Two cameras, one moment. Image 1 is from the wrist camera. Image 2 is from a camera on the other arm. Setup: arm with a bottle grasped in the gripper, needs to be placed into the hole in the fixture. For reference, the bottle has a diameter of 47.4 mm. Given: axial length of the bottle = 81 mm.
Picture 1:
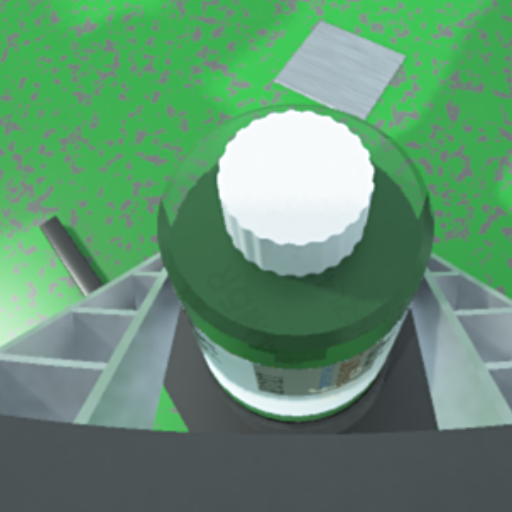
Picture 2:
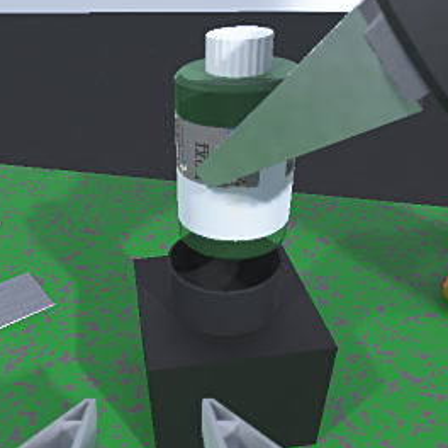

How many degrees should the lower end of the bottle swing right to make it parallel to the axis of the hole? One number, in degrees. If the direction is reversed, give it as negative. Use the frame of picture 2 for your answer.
0

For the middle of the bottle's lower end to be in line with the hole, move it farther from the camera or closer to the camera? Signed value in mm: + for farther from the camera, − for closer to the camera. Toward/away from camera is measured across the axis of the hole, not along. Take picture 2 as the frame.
1

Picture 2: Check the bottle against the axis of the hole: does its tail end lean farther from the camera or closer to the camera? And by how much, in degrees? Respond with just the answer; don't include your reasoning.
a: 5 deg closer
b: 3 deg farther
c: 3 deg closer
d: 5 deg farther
b

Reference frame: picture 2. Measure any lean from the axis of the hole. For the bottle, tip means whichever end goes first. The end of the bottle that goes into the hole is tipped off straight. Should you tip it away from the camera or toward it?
away
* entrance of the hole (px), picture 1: (297, 336)
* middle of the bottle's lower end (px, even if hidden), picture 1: (295, 333)
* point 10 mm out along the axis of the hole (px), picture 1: (295, 325)
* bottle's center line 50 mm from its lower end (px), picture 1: (295, 257)
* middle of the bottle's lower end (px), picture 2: (231, 233)
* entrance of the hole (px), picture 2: (224, 256)
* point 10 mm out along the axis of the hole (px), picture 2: (224, 238)
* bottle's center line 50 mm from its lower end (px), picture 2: (236, 121)
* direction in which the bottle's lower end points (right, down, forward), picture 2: [0.06, 0.80, 0.59]
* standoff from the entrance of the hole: 14 mm
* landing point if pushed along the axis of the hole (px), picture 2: (230, 258)
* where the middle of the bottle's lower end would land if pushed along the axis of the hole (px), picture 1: (297, 347)

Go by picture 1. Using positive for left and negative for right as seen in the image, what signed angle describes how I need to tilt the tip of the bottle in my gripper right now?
-3°

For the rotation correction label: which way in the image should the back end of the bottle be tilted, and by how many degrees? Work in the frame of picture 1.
Left, 3°
